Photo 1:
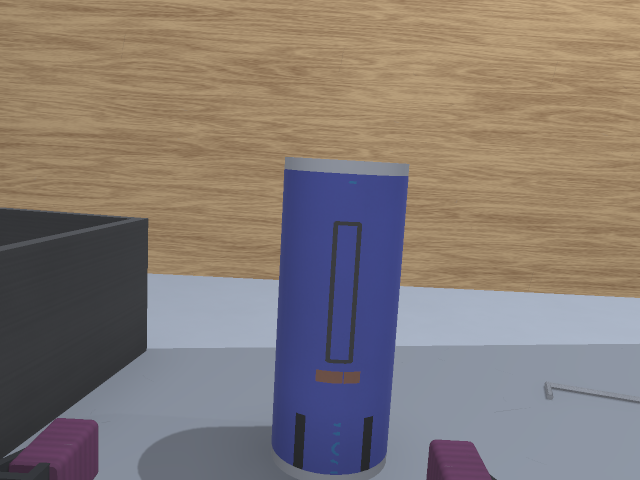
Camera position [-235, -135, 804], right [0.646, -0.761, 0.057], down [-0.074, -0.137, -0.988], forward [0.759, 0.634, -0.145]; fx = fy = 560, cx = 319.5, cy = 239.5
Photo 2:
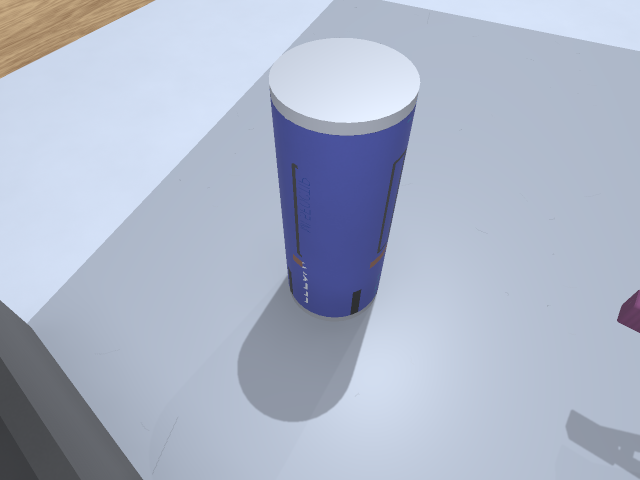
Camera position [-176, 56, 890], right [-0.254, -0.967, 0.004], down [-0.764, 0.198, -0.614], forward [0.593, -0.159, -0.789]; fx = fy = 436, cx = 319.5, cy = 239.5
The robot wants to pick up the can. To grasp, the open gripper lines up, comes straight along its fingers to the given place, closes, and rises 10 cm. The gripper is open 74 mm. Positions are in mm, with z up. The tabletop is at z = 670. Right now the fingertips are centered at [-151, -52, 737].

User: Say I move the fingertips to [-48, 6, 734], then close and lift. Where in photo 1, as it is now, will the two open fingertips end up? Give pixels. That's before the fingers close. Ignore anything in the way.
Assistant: [256, 319] and [426, 329]

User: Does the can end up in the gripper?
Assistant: Yes.

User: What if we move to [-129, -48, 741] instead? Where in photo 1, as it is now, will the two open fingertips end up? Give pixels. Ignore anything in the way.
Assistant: [172, 397] and [457, 413]

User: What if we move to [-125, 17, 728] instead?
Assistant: [68, 370] and [284, 382]

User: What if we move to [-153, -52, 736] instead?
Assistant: [89, 457] and [421, 476]

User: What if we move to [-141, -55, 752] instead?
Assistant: [145, 376] and [464, 394]
